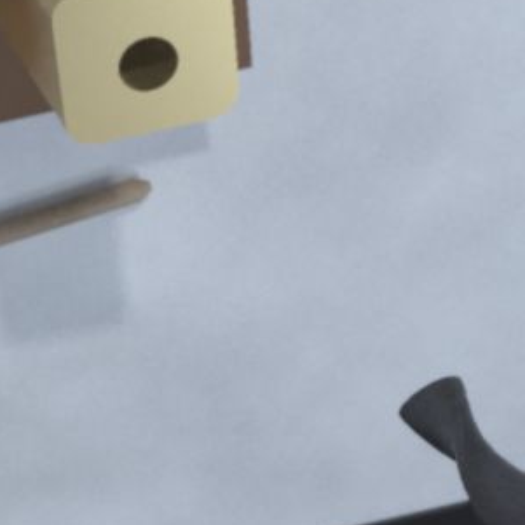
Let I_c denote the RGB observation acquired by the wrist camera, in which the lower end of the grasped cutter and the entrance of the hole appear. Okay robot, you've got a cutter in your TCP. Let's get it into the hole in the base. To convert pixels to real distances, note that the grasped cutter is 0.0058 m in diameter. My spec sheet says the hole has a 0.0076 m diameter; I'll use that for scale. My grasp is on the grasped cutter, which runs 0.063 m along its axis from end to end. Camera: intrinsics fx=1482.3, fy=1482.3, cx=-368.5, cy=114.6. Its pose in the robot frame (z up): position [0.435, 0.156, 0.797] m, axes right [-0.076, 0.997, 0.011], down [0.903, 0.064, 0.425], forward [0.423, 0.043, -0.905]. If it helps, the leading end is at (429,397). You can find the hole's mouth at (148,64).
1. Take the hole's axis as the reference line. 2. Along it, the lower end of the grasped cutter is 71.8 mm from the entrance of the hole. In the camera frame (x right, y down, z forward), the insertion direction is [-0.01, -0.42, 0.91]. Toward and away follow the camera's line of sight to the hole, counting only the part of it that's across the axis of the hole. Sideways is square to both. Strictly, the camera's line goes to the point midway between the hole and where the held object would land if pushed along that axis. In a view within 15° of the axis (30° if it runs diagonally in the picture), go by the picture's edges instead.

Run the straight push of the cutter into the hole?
Yes. It's lined up and straight, so push it straight in.
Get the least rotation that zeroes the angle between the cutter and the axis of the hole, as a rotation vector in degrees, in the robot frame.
[0, -1, 0]
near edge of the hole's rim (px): (131,44)
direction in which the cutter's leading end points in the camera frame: [-0.02, -0.44, 0.90]
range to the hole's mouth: 20.0 cm
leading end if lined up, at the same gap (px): (429,402)
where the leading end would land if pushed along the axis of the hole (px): (148,60)
